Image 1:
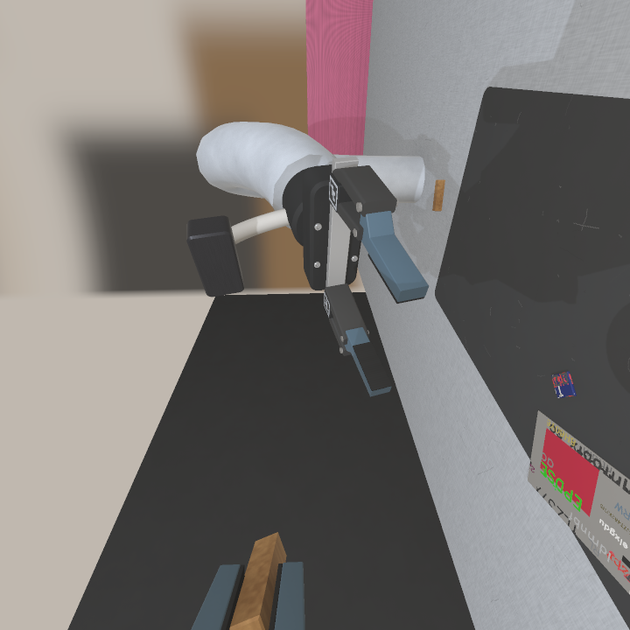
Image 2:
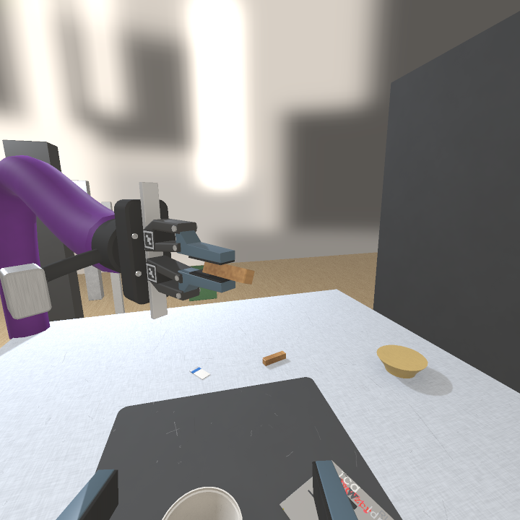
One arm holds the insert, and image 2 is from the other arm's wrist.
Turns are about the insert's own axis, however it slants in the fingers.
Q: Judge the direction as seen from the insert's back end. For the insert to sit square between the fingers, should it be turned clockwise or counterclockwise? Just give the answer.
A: Clockwise
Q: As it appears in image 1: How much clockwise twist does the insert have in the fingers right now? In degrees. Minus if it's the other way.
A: -19.9
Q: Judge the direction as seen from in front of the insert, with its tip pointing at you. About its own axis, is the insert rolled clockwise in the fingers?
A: Yes
